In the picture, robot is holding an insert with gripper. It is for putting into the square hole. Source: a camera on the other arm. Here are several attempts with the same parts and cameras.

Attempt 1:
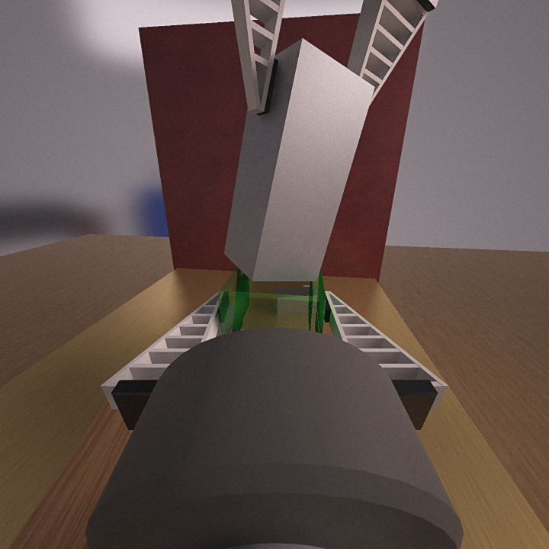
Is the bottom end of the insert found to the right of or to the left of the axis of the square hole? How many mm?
4.3 mm left

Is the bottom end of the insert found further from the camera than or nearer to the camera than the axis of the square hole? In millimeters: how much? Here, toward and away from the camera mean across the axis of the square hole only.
2.9 mm further

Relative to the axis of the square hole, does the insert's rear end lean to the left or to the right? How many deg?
12° right

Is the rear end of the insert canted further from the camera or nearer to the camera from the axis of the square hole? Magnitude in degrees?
2° further
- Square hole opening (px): (276, 277)
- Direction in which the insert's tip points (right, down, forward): [-0.22, 0.92, 0.32]

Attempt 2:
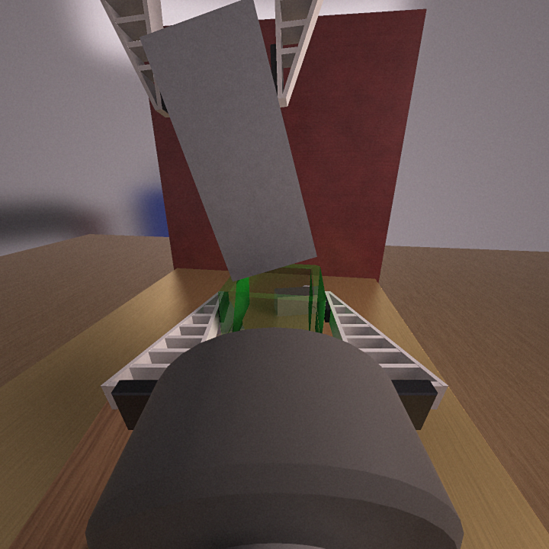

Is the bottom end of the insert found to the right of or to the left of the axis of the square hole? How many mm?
1.9 mm left

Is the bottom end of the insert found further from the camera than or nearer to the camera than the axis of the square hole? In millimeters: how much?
5.4 mm nearer

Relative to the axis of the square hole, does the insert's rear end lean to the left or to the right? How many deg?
17° left

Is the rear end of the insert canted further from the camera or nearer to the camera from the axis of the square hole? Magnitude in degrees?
1° further
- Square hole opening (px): (276, 277)
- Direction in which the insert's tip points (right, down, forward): [0.29, 0.90, 0.32]
